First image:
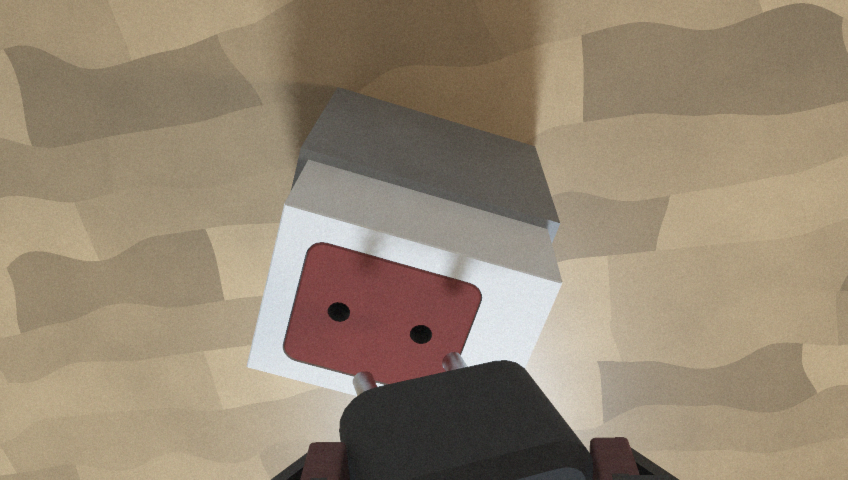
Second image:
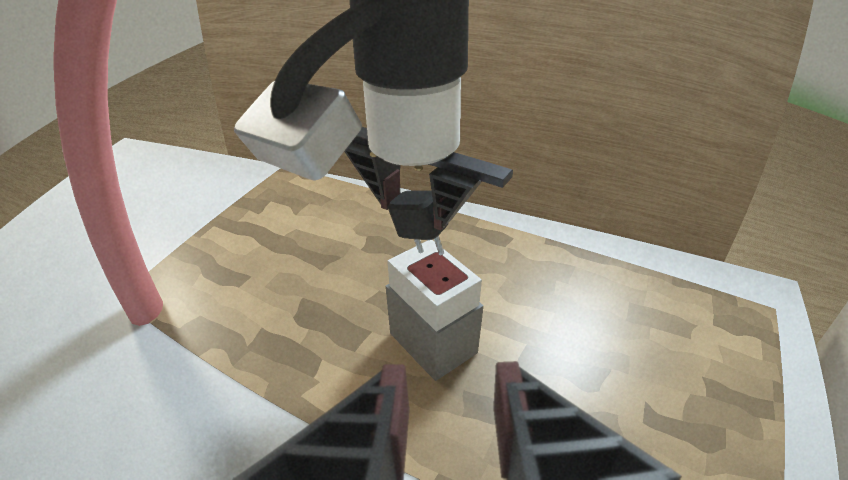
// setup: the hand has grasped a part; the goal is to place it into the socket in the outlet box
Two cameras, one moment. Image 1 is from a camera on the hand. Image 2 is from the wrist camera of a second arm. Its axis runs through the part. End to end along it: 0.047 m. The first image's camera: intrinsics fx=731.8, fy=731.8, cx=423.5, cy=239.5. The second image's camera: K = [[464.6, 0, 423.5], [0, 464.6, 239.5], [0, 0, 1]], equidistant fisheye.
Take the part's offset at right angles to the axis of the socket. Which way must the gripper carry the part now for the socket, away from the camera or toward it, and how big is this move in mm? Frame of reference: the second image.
Toward the camera, 6 mm.
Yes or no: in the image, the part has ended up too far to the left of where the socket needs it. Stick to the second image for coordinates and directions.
Yes
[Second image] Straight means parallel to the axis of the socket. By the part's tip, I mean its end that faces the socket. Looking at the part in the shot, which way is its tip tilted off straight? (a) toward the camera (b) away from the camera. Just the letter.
a
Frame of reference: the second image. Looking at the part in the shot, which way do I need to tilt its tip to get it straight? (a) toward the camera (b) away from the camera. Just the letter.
b
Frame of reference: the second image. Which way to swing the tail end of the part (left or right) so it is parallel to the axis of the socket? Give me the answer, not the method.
right
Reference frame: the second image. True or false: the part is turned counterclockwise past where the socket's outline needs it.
True
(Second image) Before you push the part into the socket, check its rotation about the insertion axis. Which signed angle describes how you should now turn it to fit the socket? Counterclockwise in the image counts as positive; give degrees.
-19.4°
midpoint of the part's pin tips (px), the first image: x=407, y=369
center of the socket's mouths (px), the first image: x=380, y=323
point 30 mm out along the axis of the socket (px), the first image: x=365, y=408
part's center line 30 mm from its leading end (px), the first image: x=455, y=464
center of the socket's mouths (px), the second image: x=437, y=272
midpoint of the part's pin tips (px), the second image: x=431, y=253
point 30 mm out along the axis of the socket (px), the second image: x=437, y=241
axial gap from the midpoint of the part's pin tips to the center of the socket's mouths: 14 mm
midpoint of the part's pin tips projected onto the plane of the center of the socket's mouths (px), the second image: x=431, y=267
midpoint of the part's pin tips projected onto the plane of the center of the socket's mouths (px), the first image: x=411, y=331
